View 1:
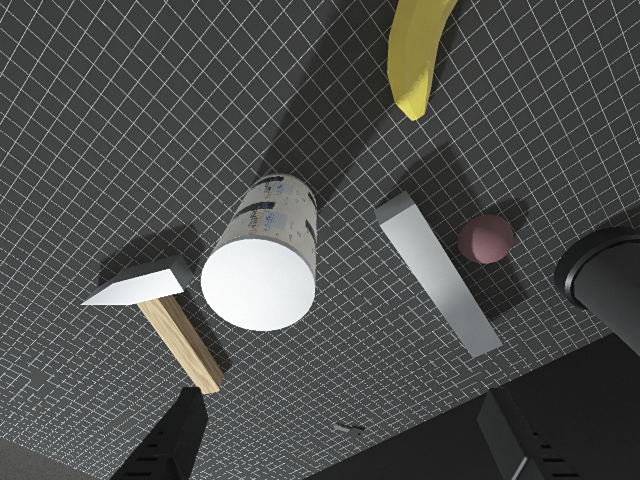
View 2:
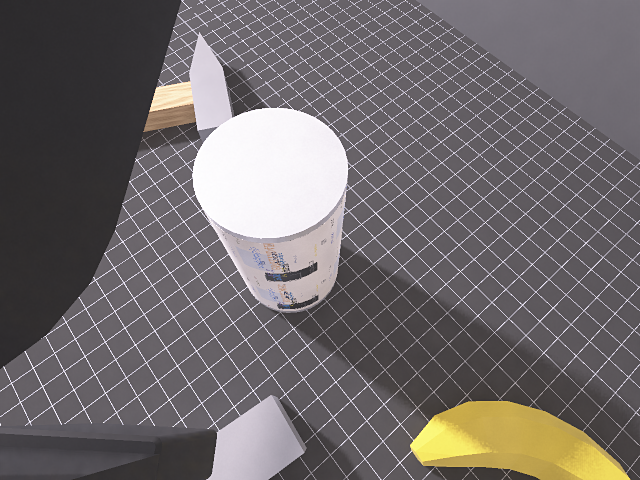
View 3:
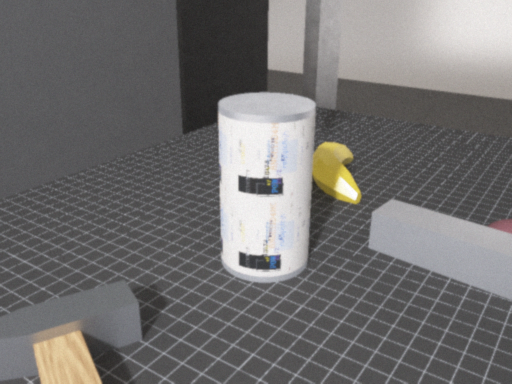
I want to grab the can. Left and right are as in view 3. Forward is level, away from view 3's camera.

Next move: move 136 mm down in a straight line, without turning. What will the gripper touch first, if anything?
The can
